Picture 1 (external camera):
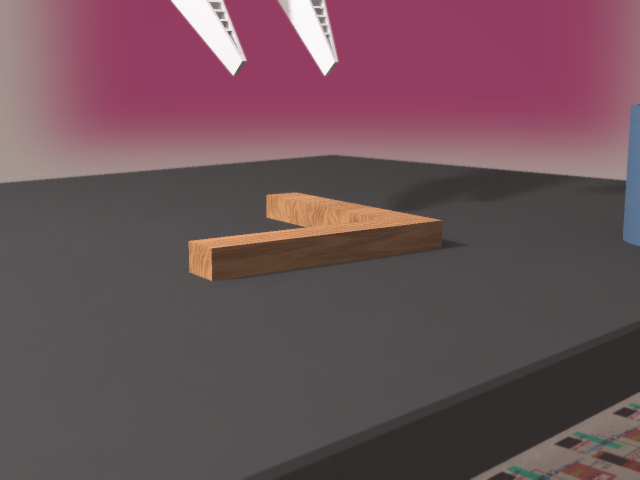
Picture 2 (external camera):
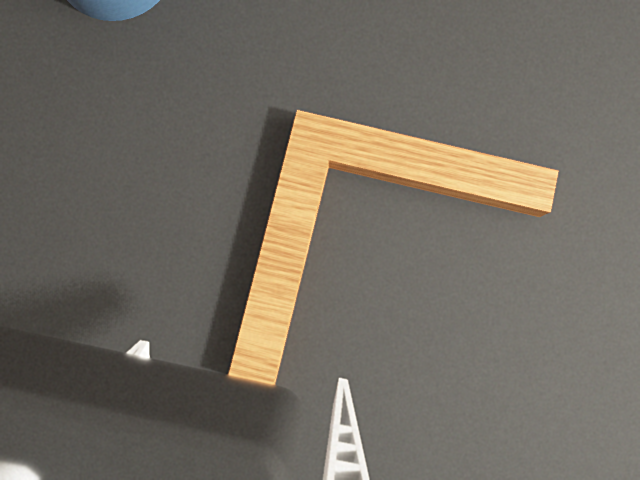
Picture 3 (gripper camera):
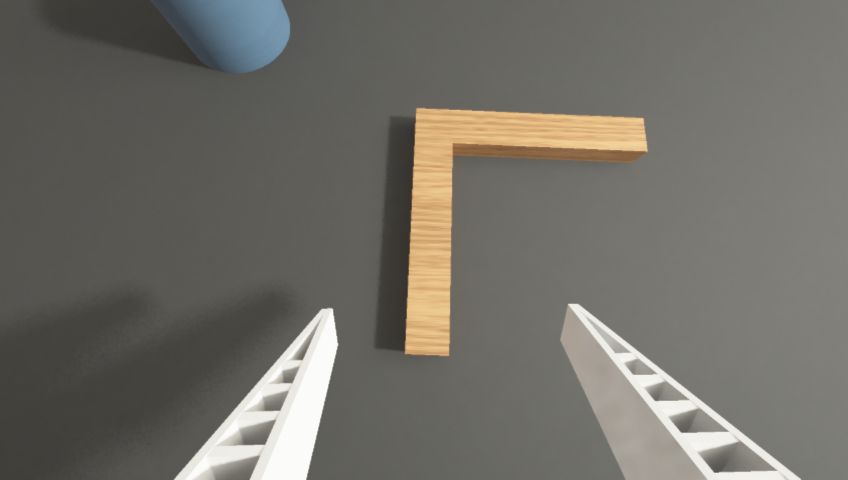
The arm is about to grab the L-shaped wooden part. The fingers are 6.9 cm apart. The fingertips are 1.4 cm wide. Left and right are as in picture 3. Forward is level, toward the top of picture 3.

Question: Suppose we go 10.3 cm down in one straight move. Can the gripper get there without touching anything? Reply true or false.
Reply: false
